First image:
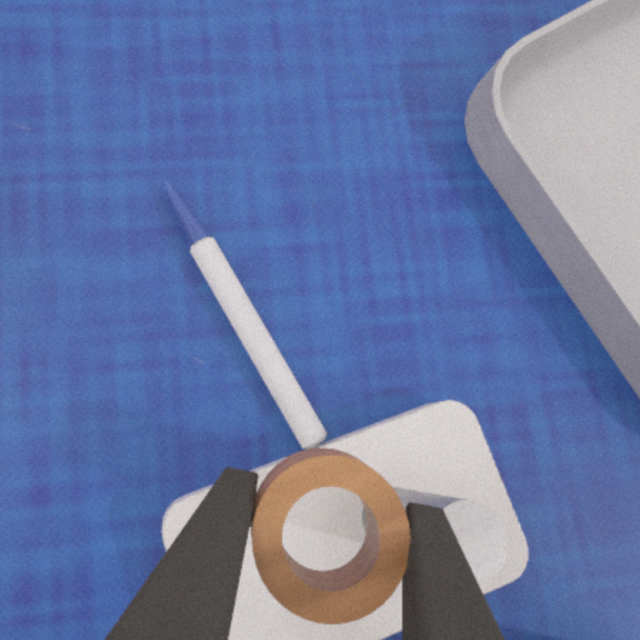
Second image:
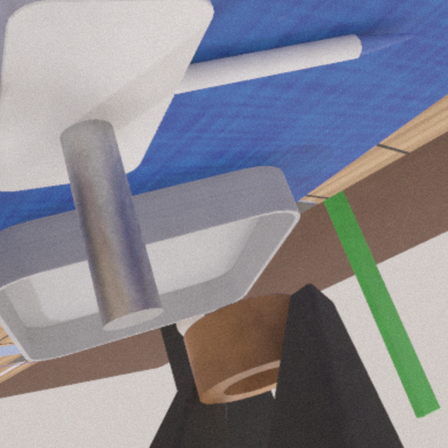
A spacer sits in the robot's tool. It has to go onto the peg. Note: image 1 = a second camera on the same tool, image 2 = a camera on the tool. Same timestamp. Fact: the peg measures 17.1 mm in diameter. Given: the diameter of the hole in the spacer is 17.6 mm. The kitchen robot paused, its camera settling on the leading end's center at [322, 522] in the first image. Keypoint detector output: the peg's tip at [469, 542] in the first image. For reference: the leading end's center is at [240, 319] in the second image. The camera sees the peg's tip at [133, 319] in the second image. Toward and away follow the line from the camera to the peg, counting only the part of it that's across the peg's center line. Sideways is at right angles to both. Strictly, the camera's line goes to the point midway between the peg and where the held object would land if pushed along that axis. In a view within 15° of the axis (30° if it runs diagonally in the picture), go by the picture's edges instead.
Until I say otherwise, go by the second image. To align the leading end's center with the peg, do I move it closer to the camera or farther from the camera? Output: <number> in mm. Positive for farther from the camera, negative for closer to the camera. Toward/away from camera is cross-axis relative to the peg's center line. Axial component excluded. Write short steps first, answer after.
The second image: leading end at [240, 319], peg at [133, 319]
The first image: leading end at [322, 522], peg at [469, 542]
Let g be the gap along the axis, d the offset away from the second image's camera, and s the offset to the right in the second image
s ≈ 26.2 mm
In the second image it looks 7.3 mm out along the axis: 0.98 g + 0.19 d - 0.01 s = 7.3
In the first image it looks 4.7 mm across the axis (down is positive): -0.83 d - 0.56 s = 4.7
Solving: g = 12.2 mm, d = -23.3 mm
Answer: 23.3
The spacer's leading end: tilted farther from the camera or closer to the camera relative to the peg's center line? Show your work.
If it were straight, the spacer would be seen about 82° from end-on
It's seen about 74° from end-on
Its tail end leans 82 - 74 = 8° closer to the camera, so its leading end points farther from the camera
Answer: farther
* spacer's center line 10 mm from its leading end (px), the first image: [328, 533]
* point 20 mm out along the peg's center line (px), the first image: [509, 554]
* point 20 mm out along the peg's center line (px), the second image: [152, 395]
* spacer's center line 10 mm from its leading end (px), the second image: [254, 361]
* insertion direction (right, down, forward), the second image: [-0.30, -0.84, 0.46]
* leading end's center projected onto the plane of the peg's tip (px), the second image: [224, 270]
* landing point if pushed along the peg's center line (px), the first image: [310, 517]
